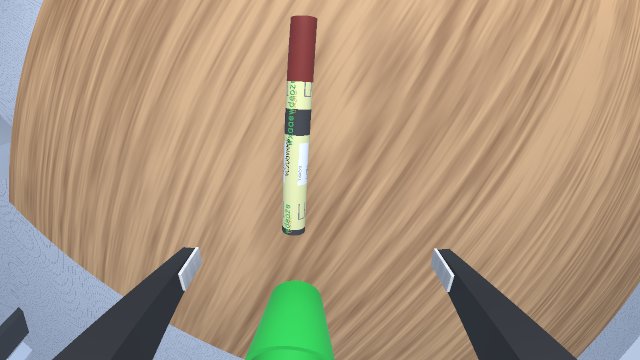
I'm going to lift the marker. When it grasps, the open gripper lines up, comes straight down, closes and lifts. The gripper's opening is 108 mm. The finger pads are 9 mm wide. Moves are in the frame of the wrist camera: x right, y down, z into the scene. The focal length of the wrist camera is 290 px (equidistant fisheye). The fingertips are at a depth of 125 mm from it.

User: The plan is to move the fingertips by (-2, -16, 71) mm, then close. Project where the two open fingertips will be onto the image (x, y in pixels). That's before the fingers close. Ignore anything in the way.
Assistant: (236, 207) and (392, 209)

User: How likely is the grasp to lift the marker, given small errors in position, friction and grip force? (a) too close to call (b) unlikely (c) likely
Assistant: c
